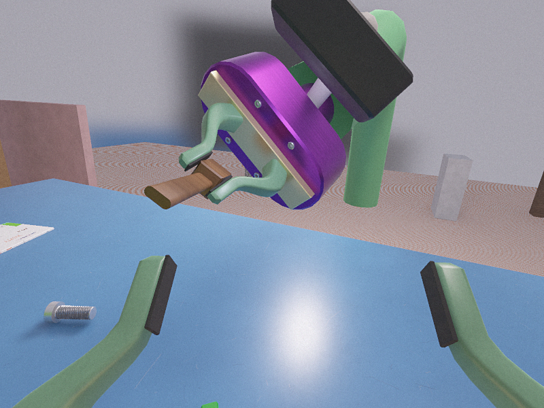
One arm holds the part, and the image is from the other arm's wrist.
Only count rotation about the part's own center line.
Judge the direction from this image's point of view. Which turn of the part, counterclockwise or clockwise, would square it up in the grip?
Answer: Clockwise

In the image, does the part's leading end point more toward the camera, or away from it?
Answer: Toward

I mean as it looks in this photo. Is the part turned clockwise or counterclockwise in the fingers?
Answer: Counterclockwise
